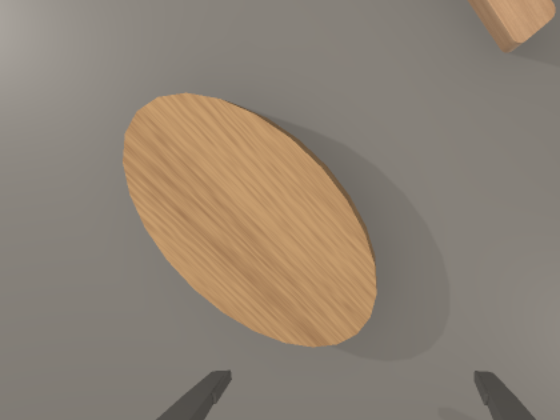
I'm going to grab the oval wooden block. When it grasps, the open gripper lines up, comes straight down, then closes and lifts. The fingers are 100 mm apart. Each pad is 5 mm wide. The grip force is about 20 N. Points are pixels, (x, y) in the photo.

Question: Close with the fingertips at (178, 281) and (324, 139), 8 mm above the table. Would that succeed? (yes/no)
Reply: yes
